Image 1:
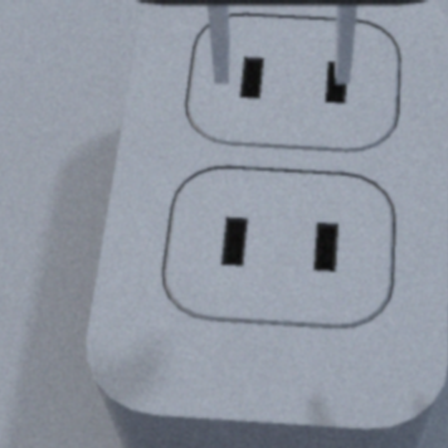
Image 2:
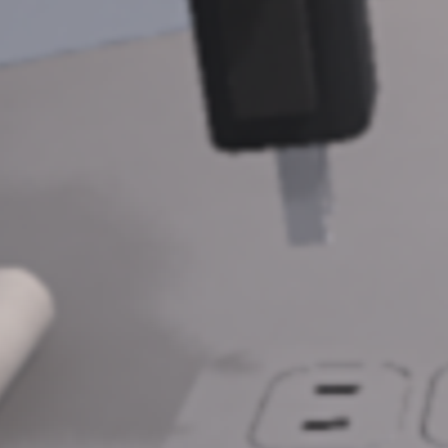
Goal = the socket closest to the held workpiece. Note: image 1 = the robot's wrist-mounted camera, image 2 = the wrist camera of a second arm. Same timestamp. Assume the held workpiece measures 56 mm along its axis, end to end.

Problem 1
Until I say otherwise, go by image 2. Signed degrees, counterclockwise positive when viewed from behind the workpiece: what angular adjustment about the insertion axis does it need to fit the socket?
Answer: -4
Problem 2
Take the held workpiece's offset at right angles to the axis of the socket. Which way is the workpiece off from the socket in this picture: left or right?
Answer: right
